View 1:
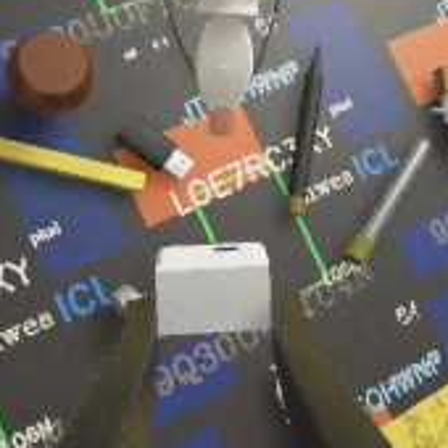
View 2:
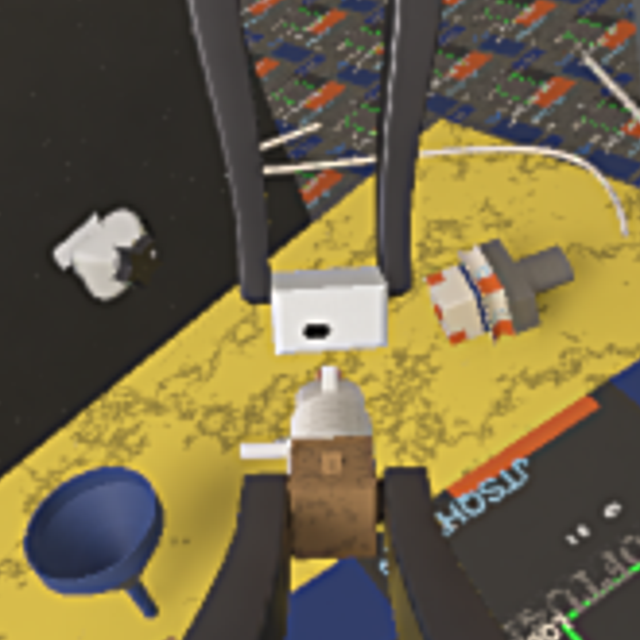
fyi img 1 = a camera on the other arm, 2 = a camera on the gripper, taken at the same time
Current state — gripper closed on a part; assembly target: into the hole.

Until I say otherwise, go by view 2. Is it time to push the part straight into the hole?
Not yet. Swing the part's back end 5° right, pivoting on its leading end. Then push it straight in.
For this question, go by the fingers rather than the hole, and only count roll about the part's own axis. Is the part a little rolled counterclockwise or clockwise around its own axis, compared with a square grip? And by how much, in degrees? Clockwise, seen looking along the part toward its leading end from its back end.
Can't tell exactly from this view: probably between 9° clockwise and 32° counterclockwise. A closer look or another angle would help.
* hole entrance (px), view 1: (225, 248)
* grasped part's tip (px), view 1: (220, 135)
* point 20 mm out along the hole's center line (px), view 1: (222, 162)
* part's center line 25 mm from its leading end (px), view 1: (226, 20)
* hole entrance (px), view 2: (317, 331)
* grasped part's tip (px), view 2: (329, 374)
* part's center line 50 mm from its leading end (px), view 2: (332, 489)
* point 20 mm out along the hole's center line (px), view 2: (326, 363)
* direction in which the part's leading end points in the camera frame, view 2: [-0.07, -0.27, 0.96]
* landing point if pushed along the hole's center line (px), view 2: (317, 331)
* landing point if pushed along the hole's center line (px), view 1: (225, 249)
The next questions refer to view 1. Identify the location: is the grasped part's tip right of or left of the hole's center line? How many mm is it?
left, 0.1 mm
